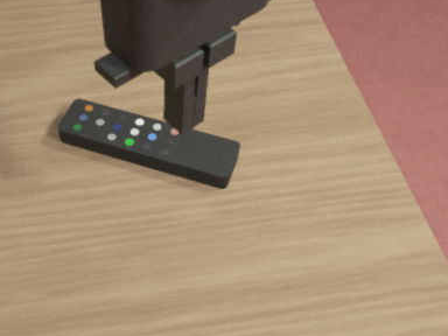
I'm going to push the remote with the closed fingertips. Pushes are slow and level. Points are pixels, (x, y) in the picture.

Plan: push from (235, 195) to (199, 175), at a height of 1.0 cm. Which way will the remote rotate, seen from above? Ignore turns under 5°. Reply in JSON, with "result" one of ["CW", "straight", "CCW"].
{"result": "straight"}

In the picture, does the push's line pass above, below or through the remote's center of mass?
Through it

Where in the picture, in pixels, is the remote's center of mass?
(147, 142)

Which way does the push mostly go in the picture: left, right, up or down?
left
